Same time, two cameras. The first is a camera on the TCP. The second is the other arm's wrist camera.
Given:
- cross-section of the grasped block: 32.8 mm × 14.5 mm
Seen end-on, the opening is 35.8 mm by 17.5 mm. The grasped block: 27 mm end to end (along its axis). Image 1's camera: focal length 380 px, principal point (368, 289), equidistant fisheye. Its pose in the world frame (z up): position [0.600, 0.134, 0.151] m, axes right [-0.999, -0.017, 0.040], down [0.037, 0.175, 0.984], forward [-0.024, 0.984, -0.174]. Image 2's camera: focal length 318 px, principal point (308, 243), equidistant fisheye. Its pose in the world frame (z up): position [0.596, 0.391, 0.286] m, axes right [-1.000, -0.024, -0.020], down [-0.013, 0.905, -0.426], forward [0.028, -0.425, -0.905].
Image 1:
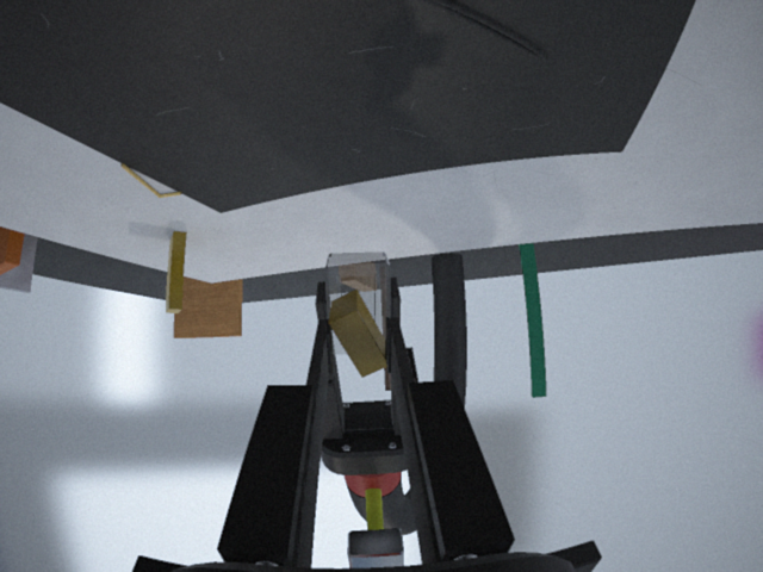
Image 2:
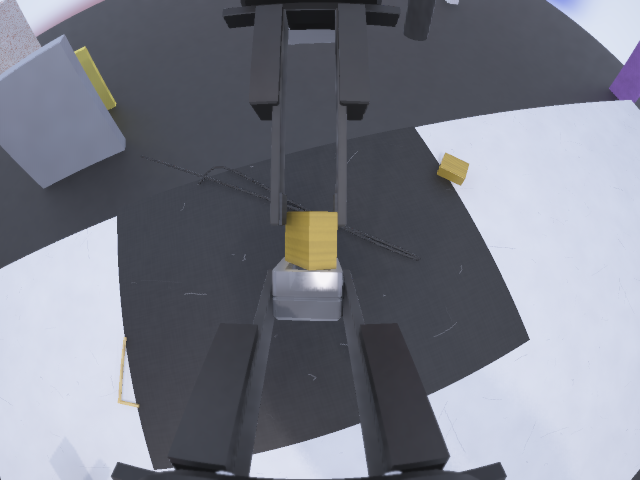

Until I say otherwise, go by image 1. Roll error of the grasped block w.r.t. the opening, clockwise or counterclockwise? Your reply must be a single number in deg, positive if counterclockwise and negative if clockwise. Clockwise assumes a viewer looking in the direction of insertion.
+26
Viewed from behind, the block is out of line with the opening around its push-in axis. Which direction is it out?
Counterclockwise
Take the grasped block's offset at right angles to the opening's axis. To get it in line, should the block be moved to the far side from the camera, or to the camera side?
To the camera side, 5.3 mm.
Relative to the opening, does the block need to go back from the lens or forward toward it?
Forward toward the lens, 5.3 mm.
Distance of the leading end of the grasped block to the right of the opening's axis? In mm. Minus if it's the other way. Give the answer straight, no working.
0.0
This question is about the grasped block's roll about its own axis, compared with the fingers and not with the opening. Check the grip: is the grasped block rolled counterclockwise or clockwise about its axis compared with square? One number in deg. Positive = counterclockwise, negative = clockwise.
+26
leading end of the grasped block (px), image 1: (358, 320)
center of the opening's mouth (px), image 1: (358, 311)
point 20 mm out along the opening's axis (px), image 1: (359, 328)
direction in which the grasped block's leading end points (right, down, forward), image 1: [-0.04, -0.35, 0.94]
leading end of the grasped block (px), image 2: (308, 264)
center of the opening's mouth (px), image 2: (309, 263)
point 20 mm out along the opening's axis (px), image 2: (309, 225)
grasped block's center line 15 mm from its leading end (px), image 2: (309, 235)
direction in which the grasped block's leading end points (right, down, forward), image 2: [-0.01, 1.00, 0.09]
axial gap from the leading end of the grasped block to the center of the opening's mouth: 0.2 mm
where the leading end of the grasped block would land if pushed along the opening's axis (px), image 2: (308, 265)
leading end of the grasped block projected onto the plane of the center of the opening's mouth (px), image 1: (358, 320)
